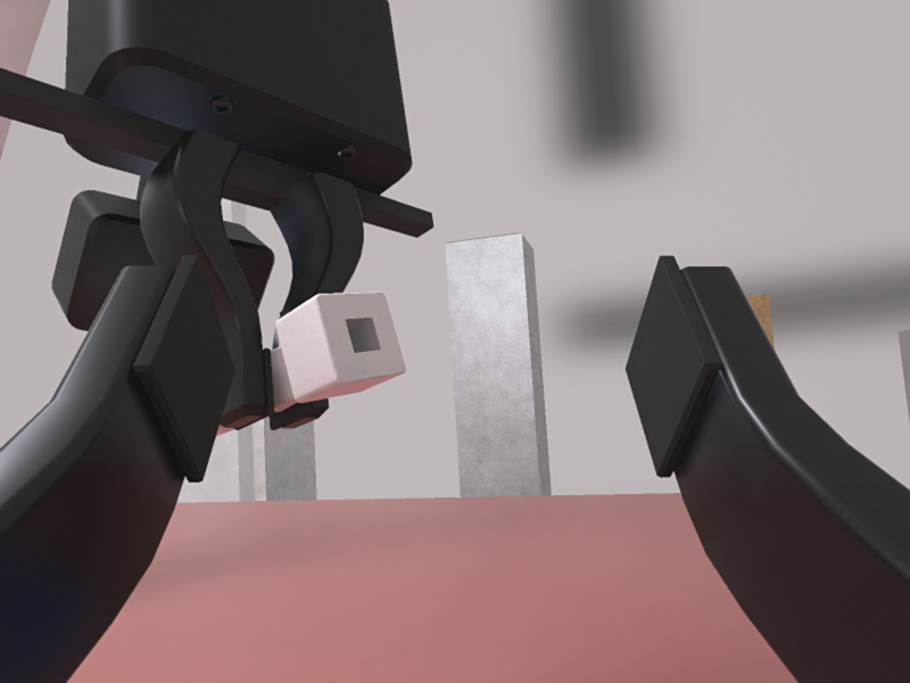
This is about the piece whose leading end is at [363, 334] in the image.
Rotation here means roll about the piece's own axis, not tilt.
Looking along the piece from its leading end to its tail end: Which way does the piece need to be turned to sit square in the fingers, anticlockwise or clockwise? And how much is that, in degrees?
Clockwise, 11°

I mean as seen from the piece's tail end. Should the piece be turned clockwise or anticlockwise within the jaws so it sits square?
Anticlockwise

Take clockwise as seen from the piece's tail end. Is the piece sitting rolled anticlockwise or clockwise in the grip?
Clockwise
